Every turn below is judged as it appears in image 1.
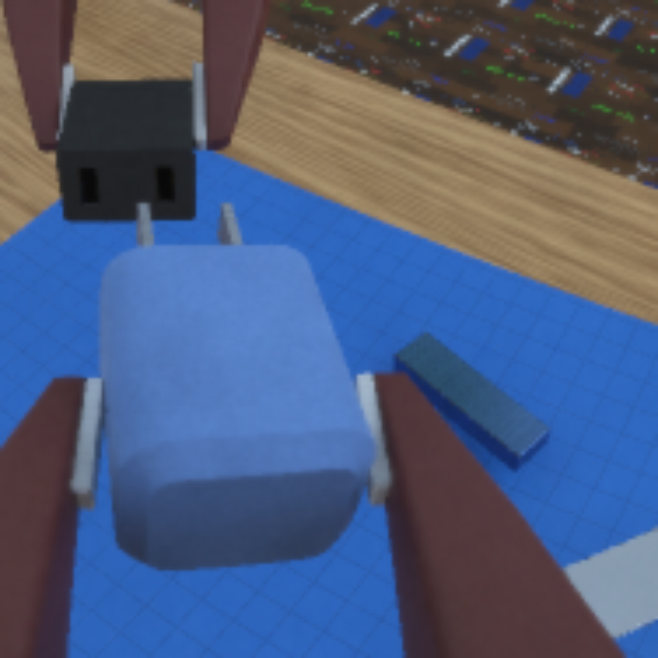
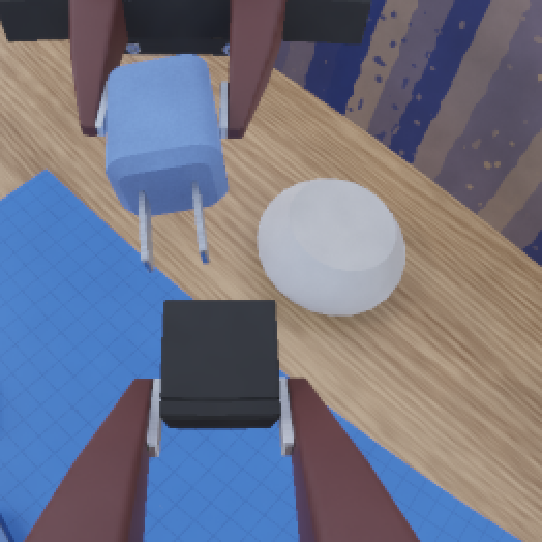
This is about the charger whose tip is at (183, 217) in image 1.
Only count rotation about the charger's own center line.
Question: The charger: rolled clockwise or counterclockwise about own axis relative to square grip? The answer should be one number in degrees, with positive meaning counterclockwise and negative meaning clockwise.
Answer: -6.9
